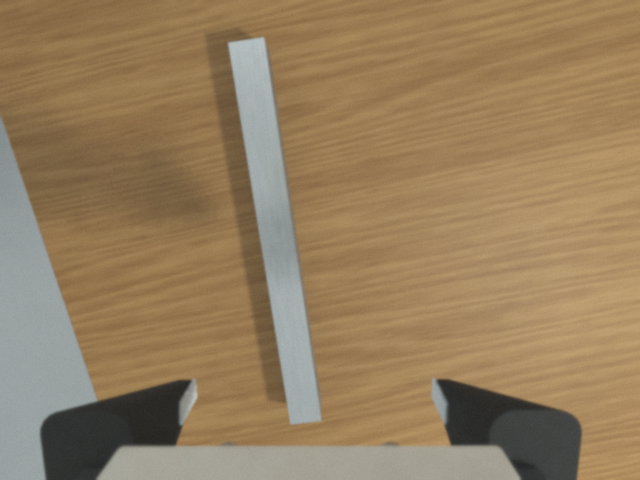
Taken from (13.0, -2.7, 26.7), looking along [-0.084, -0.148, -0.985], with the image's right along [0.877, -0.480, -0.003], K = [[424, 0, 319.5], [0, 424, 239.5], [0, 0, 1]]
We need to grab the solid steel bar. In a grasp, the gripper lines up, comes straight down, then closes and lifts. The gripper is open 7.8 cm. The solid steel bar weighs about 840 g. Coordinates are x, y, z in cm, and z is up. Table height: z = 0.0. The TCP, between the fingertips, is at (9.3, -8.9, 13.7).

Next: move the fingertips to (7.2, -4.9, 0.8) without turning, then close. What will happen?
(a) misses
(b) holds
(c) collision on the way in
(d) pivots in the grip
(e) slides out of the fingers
b

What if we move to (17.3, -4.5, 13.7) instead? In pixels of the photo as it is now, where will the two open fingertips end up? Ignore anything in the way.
(346, 150) and (606, 149)

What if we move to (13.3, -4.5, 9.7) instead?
(252, 204) and (447, 203)

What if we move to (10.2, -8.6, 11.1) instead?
(232, 337) and (432, 337)

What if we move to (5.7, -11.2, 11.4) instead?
(166, 446) and (361, 446)

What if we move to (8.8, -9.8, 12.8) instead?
(203, 402) and (422, 401)
